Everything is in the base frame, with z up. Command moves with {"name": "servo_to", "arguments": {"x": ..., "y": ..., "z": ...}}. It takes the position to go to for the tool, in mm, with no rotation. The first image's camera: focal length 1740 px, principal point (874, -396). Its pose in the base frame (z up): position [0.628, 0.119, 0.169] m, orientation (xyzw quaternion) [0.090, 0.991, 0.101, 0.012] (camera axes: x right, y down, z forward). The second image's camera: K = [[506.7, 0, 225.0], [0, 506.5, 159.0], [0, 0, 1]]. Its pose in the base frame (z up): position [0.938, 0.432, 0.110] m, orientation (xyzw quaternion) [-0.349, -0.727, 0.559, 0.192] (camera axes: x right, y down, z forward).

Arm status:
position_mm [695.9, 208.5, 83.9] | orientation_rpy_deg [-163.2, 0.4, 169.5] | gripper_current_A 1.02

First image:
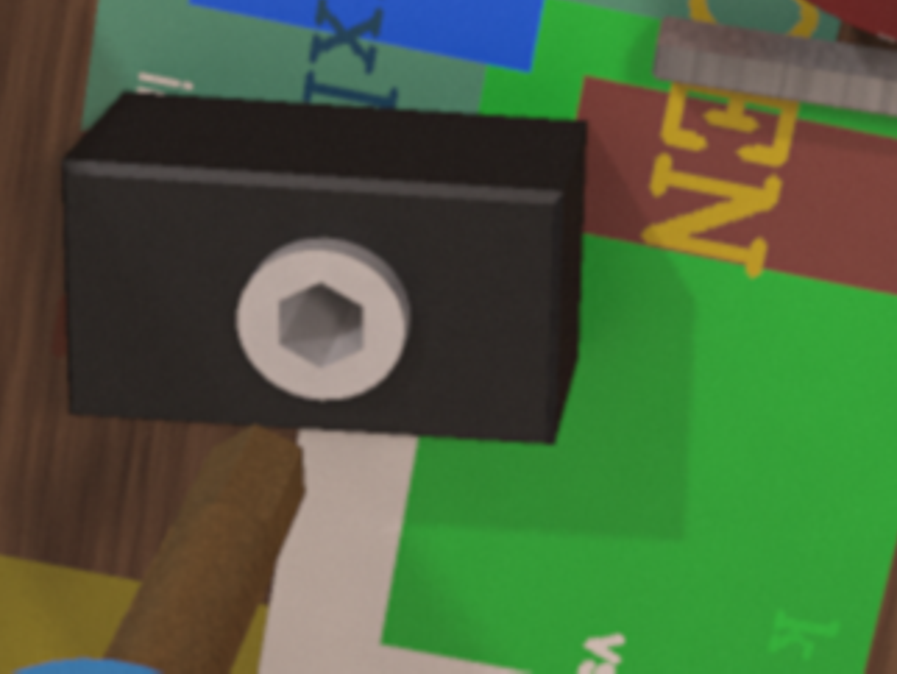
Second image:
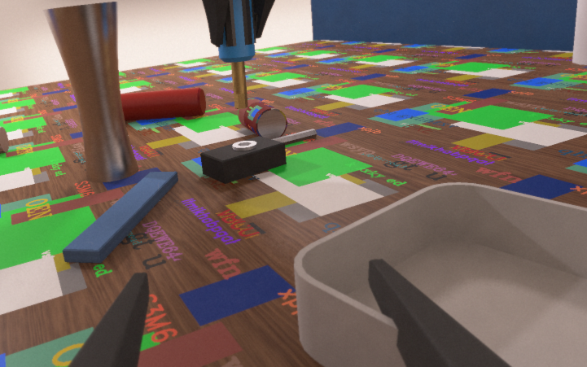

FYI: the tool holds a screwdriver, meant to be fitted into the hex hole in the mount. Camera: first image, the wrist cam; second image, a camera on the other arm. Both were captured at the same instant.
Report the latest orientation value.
[-163.2, 0.4, 169.5]
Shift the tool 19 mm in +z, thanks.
{"name": "servo_to", "arguments": {"x": 695.9, "y": 208.5, "z": 102.9}}
